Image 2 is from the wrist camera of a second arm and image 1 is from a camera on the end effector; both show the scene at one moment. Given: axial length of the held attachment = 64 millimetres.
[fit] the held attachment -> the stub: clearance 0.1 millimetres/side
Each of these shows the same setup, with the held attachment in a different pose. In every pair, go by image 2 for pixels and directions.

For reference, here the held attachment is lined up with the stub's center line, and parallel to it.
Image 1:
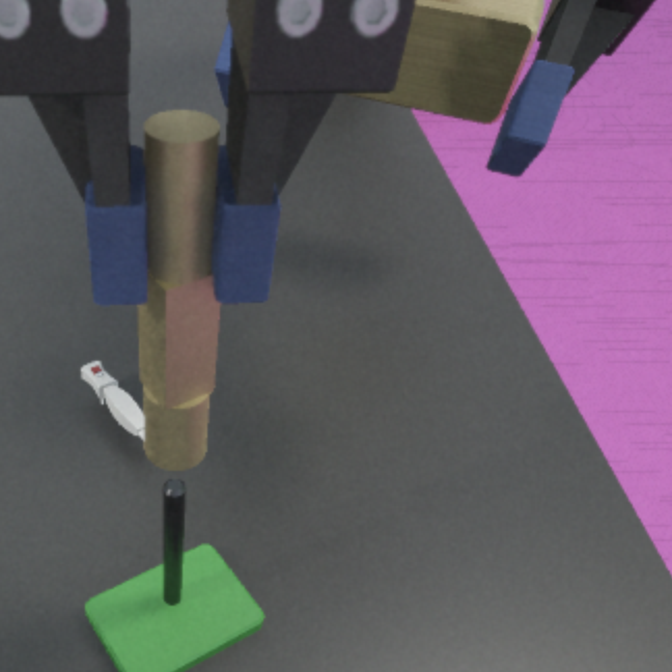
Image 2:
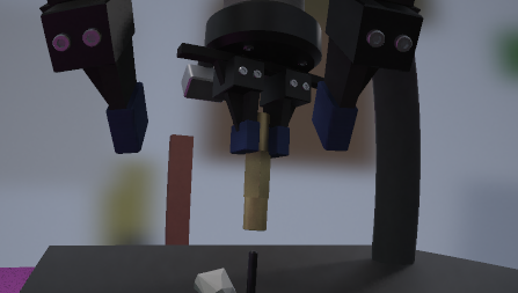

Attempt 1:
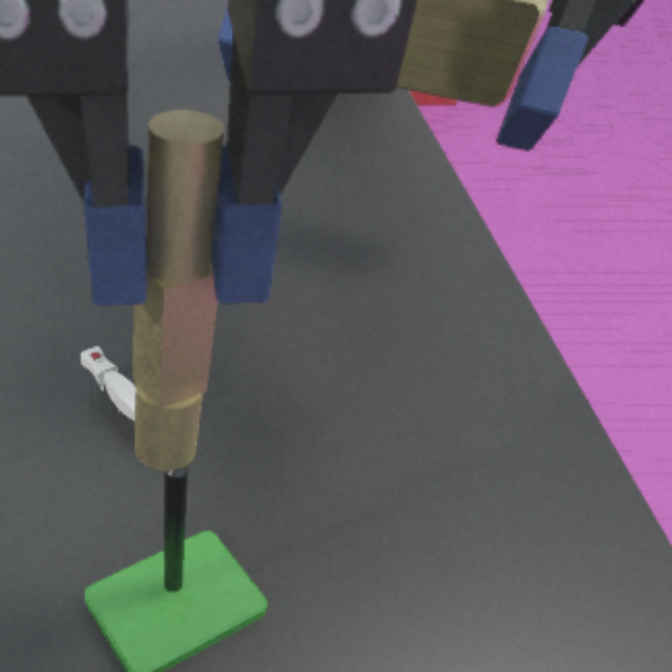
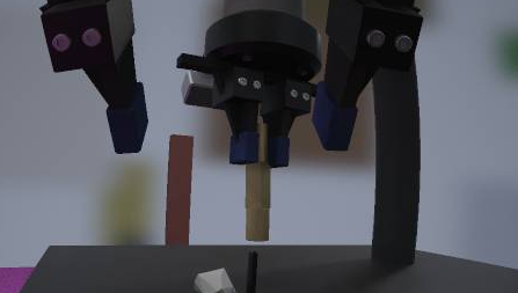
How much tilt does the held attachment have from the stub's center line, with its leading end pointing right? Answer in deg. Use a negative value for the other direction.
2
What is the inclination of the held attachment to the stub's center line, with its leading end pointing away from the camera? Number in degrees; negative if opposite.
1
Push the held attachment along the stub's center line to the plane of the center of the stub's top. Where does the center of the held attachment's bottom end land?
[256, 250]

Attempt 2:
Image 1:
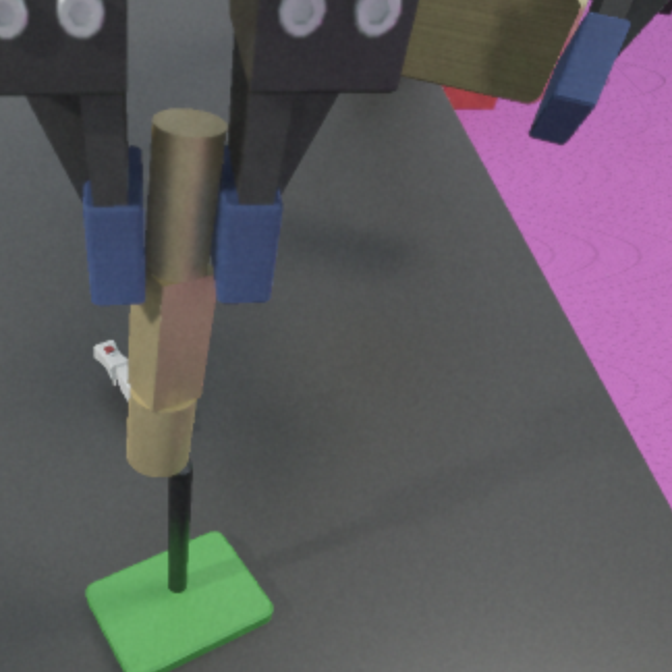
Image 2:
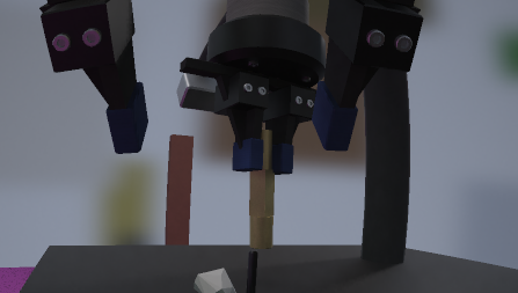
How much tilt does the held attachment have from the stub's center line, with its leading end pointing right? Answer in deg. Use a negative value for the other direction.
2
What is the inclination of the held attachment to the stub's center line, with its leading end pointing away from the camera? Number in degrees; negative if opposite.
5
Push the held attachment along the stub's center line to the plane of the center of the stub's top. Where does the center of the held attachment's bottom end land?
[260, 250]

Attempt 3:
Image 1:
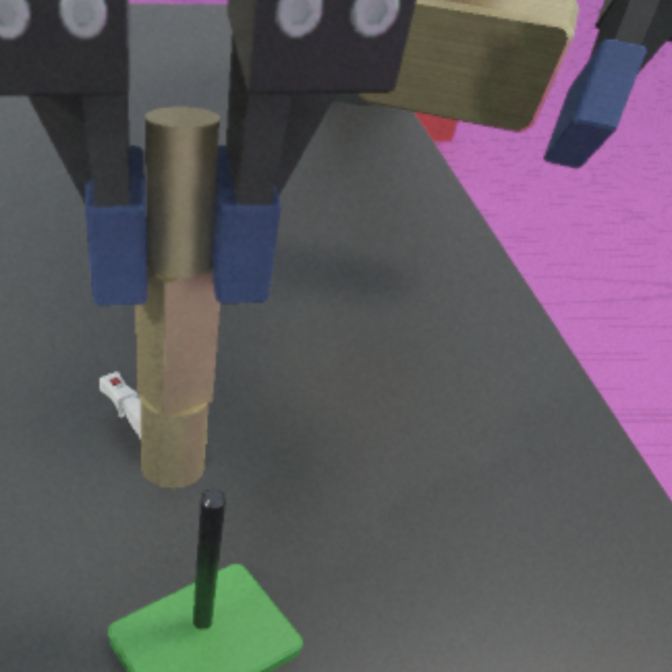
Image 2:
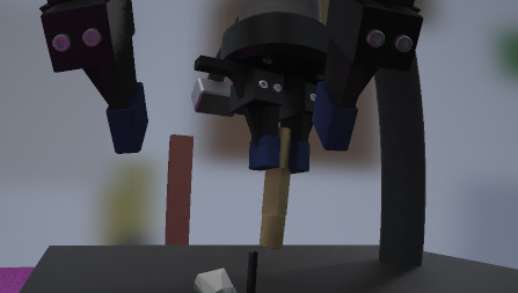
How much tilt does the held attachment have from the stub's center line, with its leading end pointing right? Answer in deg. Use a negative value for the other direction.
-2
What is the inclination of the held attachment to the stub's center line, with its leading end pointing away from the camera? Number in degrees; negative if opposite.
5
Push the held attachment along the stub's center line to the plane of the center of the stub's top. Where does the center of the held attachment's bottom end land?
[270, 251]

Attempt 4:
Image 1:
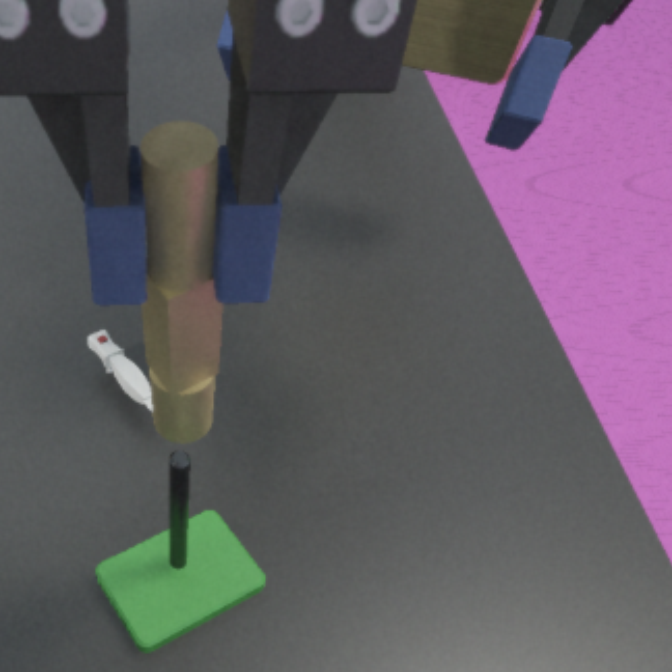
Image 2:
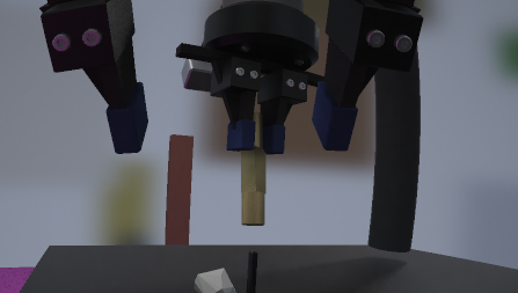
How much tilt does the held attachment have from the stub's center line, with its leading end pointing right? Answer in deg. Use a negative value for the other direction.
2
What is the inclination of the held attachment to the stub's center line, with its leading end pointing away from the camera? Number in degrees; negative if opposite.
-8
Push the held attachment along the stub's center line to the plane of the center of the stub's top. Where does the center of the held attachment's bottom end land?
[251, 250]

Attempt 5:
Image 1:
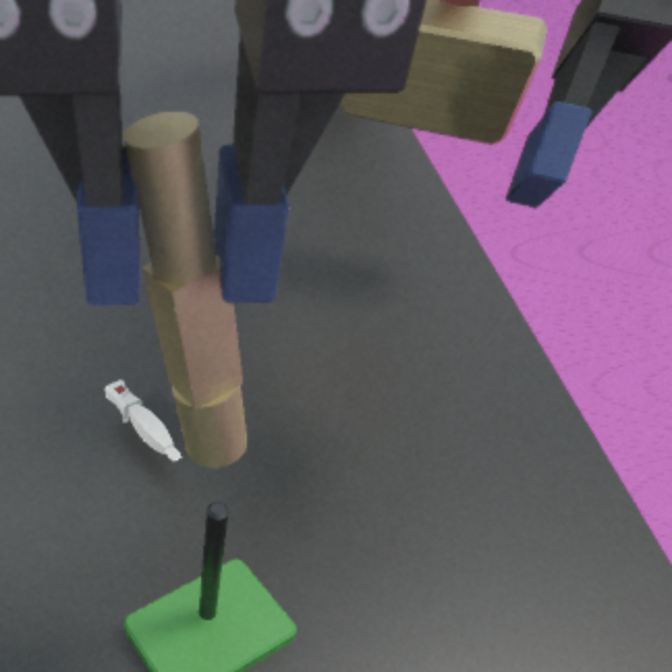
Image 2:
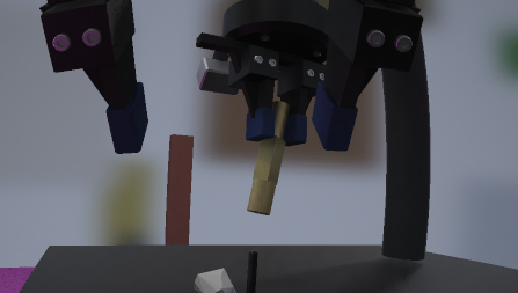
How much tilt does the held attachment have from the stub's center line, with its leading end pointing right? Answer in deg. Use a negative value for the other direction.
-9
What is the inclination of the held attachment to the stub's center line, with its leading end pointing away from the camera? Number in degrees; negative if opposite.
-5
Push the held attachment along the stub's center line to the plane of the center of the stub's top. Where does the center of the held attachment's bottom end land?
[256, 250]
